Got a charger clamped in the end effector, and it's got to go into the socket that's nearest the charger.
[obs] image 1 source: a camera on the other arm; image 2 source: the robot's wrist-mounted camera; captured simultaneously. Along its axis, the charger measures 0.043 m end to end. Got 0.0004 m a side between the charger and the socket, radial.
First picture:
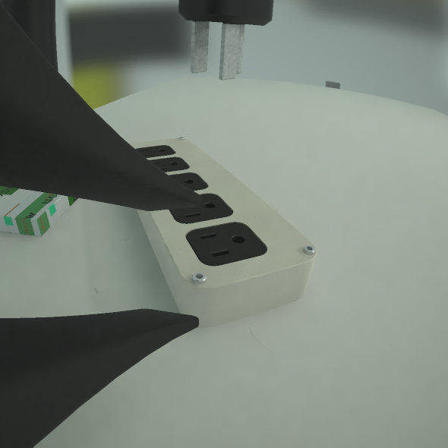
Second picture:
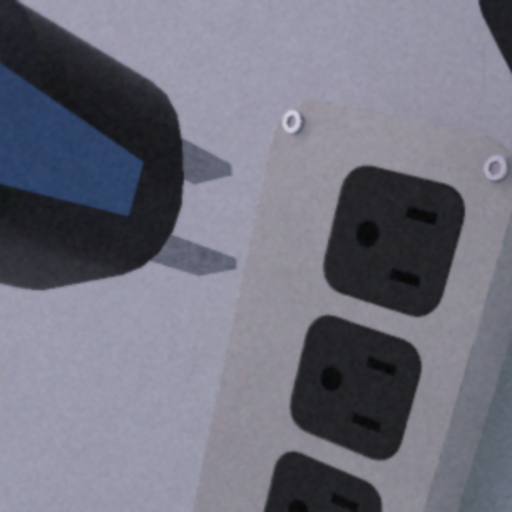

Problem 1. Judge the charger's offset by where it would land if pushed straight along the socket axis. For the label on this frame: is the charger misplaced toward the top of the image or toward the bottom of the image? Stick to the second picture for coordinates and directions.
Bottom

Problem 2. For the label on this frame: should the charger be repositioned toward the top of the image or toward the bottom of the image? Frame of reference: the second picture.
Top

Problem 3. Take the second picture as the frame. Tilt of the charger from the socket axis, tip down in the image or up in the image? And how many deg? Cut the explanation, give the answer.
Down, 7.6 deg

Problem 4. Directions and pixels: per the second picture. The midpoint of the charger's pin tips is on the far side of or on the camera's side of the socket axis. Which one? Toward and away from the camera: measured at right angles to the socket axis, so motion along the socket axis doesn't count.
Camera's side

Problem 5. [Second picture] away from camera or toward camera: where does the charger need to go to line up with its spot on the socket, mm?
away from camera, 2 mm

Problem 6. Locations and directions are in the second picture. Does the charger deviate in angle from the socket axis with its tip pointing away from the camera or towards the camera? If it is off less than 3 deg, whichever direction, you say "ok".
ok

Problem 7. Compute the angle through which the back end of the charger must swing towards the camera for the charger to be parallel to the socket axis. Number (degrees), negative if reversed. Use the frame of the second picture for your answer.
-1.0

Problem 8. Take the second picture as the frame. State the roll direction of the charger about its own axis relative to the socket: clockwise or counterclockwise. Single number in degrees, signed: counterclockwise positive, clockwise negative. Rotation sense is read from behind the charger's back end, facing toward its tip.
23.5

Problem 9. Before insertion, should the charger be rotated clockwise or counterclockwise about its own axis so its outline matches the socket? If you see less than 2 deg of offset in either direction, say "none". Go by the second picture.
Clockwise
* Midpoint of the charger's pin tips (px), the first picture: (223, 74)
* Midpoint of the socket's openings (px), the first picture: (225, 241)
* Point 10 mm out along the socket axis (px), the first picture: (227, 220)
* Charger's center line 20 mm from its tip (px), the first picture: (226, 16)
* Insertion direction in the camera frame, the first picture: [0.02, 0.85, 0.53]
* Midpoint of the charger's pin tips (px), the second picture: (186, 228)
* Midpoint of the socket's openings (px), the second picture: (390, 240)
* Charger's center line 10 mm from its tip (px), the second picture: (138, 209)
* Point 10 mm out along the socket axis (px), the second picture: (367, 236)
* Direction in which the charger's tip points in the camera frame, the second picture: [0.44, 0.00, 0.90]
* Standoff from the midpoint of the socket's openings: 65 mm
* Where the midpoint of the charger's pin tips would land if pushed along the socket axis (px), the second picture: (394, 262)
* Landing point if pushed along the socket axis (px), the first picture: (217, 237)

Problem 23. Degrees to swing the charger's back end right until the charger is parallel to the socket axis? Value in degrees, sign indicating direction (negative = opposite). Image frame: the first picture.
-3.1

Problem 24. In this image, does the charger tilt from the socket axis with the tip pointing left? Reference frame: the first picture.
Yes
